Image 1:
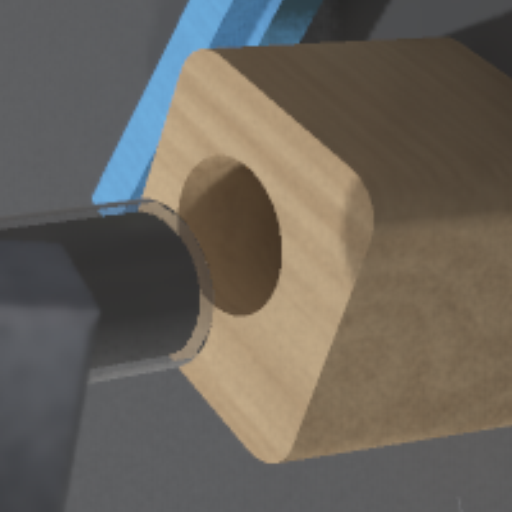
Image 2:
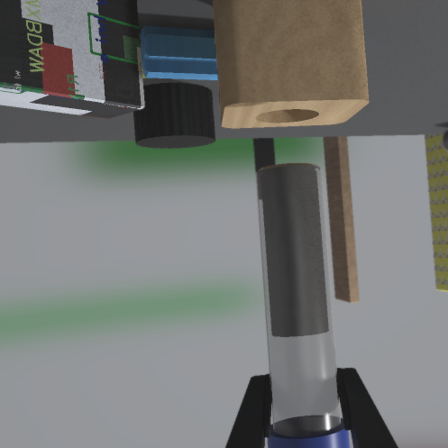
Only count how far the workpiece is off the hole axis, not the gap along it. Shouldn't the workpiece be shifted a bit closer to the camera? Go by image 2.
No
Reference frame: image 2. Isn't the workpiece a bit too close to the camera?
Yes
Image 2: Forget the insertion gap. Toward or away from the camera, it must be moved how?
Away from the camera
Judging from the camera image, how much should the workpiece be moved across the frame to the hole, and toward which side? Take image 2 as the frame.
1 mm toward the right
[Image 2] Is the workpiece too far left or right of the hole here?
left
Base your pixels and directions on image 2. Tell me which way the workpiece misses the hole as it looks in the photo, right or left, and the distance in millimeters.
Left, 1 millimeter
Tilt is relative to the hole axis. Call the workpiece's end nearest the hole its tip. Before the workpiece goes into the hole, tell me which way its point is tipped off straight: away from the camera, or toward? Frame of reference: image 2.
Away
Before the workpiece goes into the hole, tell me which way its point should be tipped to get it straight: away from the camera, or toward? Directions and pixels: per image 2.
Toward
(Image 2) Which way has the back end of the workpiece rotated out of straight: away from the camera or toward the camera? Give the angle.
Toward the camera, 4°
